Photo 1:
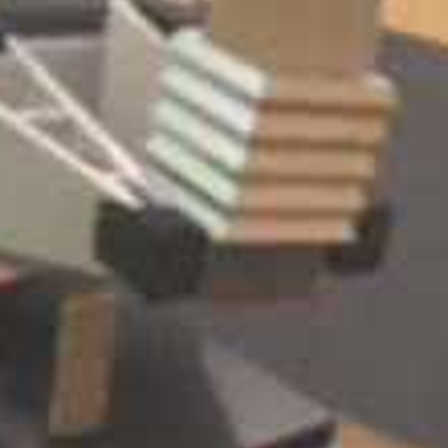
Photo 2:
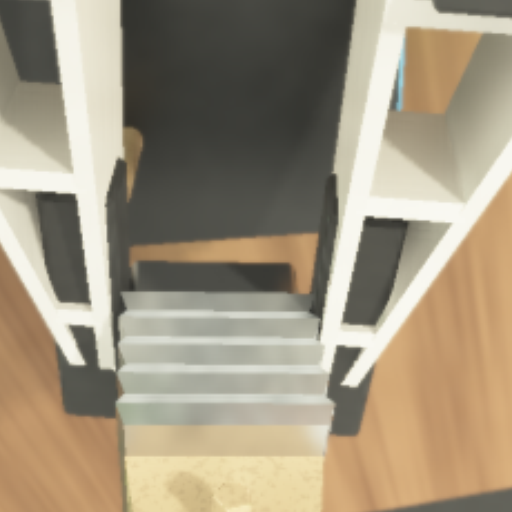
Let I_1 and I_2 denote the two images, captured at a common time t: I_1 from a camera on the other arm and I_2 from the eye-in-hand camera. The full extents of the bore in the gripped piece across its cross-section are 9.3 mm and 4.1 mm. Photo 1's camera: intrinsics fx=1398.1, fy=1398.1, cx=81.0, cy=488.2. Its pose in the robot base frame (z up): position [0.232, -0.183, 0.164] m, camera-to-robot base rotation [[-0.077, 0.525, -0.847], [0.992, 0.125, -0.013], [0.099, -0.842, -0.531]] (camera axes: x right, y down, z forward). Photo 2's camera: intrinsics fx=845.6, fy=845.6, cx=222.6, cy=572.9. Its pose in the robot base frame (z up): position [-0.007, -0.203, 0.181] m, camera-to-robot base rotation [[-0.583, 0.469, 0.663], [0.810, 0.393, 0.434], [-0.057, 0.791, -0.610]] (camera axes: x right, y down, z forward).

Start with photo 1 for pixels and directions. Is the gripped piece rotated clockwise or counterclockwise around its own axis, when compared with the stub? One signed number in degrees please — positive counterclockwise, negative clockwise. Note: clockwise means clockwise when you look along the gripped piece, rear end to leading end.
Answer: -9.2
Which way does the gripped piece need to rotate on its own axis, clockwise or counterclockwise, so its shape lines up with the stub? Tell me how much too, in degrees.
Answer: counterclockwise, 9.2°
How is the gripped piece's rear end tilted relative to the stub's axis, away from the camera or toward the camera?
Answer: away
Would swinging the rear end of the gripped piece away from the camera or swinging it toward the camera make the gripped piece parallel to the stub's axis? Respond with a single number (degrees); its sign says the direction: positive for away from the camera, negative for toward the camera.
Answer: -2.5
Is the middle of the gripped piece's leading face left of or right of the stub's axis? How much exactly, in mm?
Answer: right, 18.2 mm
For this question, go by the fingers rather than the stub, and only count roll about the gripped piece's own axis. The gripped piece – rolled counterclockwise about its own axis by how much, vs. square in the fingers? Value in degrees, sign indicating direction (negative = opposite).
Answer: -0.1
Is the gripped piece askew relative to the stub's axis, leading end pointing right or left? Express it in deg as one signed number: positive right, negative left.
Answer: -5.5
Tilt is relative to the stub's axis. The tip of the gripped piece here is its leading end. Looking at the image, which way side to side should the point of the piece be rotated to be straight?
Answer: Right
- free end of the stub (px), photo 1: (91, 297)
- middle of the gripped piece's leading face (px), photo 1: (225, 281)
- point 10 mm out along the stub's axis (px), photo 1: (98, 230)
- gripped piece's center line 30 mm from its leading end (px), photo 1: (283, 65)
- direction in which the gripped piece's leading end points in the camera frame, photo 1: [-0.20, 0.85, 0.49]
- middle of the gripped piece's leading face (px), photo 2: (211, 312)
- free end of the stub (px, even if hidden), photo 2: (89, 221)
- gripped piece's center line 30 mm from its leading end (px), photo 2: (221, 482)
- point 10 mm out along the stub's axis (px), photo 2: (76, 266)
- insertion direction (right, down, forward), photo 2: [0.06, -0.79, 0.61]
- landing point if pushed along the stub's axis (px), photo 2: (213, 292)
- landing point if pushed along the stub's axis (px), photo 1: (220, 310)
